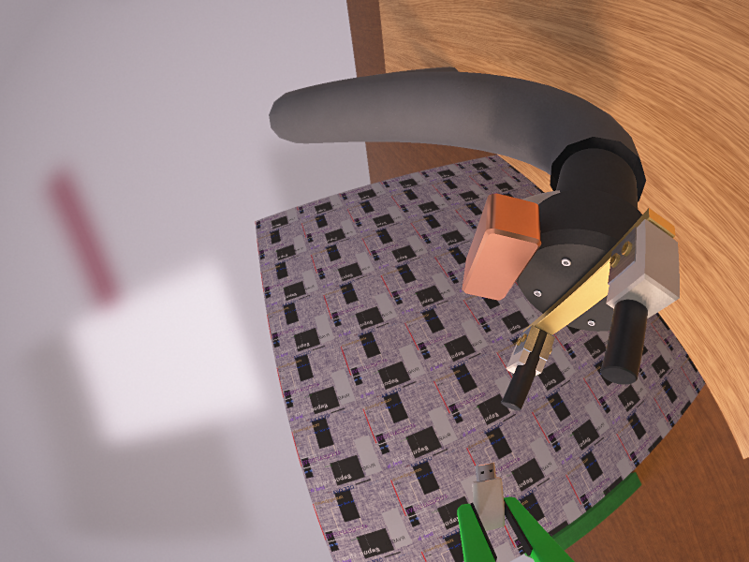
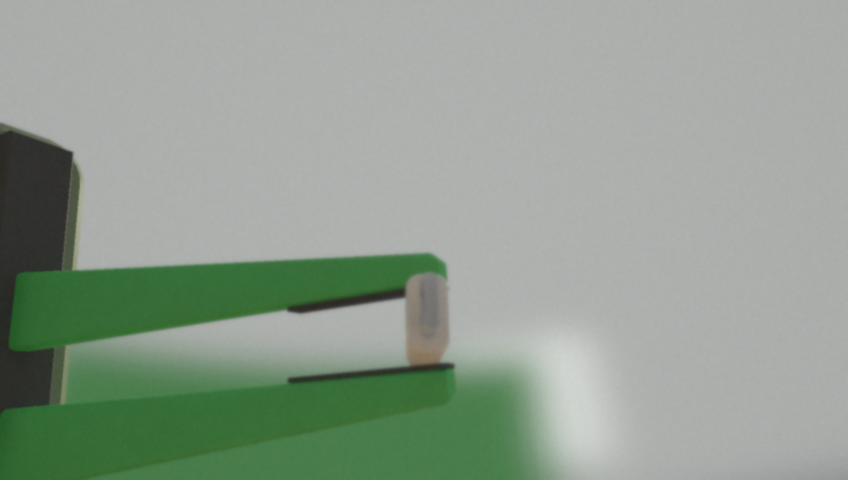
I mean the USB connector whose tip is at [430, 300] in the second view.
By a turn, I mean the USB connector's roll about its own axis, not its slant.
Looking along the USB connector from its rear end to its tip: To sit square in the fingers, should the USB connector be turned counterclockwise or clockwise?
Clockwise
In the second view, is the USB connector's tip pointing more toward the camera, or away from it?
Toward
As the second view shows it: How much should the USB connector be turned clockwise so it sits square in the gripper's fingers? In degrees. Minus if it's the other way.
-2
